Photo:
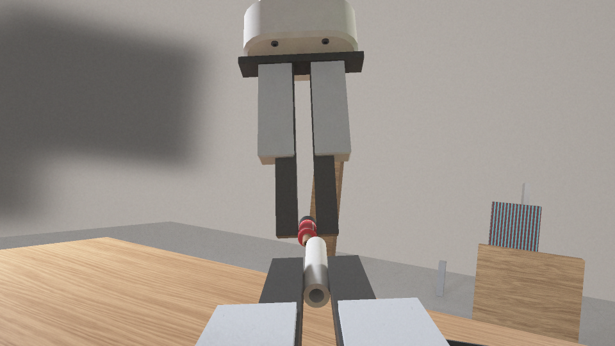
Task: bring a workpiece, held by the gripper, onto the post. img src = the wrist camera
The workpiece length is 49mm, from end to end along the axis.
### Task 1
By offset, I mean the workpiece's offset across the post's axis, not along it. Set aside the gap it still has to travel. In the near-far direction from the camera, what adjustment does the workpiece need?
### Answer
Move it farther from the camera.
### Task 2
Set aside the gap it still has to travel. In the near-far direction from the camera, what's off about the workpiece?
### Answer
It's too near the camera.
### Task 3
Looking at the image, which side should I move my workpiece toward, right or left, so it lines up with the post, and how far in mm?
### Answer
Left, 4.7 mm
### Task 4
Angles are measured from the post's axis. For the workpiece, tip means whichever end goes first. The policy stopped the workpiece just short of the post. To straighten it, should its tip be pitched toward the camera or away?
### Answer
Its tip should be pitched away from the camera.
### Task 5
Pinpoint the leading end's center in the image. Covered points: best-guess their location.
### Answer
(316, 245)
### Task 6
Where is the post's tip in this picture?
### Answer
(307, 244)
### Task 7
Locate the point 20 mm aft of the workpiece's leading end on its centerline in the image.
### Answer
(316, 262)
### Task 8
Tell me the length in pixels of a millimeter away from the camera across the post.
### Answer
1.8
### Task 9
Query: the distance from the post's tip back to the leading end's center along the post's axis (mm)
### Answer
14.8
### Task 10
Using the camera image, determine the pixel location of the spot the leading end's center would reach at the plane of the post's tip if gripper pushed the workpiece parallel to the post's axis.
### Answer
(315, 238)
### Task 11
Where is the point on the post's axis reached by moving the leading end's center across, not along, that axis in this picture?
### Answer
(306, 252)
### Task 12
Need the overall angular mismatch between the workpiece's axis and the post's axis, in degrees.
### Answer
6
